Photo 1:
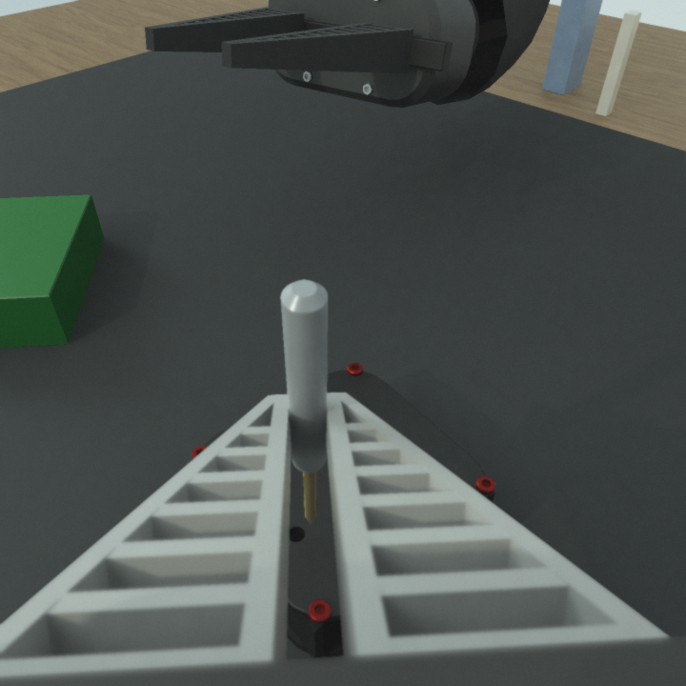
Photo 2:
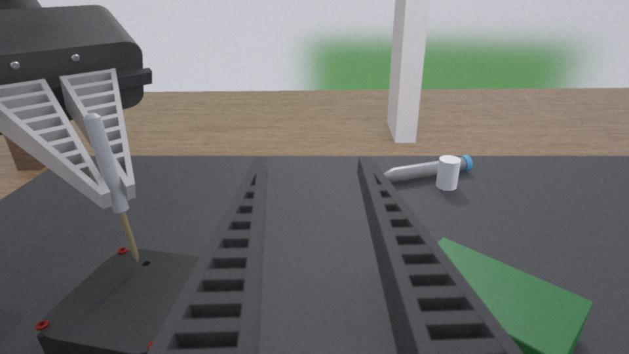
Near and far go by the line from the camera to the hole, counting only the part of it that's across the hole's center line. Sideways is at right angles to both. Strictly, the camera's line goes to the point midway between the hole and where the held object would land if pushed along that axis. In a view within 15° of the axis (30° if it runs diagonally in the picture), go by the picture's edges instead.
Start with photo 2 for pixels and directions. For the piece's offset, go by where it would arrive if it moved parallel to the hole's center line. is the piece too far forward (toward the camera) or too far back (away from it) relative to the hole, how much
too far forward, 2 mm

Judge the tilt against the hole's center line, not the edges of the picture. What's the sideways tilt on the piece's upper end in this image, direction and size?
Left, 2°

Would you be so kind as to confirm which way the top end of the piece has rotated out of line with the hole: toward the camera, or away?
Away

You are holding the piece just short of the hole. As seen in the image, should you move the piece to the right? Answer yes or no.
Yes

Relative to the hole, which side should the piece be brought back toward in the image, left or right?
Right

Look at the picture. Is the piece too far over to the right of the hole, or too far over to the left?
left
